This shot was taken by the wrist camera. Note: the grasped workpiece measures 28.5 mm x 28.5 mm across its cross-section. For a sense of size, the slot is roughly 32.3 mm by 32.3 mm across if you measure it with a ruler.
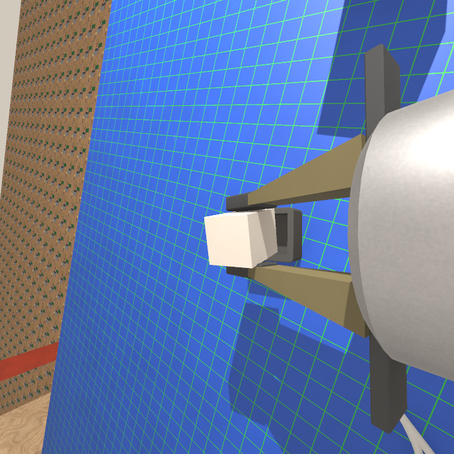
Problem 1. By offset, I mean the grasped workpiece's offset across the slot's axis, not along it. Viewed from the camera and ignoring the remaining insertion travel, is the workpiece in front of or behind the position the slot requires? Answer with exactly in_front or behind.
in_front

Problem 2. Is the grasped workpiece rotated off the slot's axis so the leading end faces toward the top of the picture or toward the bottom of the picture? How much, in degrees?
Up, 10 deg

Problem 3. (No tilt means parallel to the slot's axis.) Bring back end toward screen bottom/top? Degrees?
Toward screen top, 10°

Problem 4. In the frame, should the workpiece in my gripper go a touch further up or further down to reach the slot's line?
down

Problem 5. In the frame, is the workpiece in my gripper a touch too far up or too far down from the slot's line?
up

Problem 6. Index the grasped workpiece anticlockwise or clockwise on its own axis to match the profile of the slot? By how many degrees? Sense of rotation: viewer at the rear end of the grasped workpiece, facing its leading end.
Clockwise, 1 deg

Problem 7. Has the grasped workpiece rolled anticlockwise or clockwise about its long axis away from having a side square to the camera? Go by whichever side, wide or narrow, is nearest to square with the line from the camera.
Clockwise

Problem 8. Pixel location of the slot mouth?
(267, 234)

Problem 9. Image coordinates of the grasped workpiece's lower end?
(256, 230)

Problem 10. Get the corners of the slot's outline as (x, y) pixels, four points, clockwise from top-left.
(249, 214), (287, 213), (287, 256), (248, 253)

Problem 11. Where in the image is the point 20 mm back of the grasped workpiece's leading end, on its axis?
(241, 236)

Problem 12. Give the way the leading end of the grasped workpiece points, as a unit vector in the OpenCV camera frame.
[0.55, -0.16, 0.82]

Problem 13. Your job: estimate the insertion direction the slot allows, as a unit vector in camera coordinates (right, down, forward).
[0.56, 0.02, 0.83]

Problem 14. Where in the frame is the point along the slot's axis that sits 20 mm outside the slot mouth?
(255, 234)

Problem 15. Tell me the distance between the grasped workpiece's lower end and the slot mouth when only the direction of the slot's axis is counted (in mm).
26.0 mm

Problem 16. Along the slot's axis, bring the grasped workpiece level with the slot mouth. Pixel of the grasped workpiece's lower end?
(271, 231)
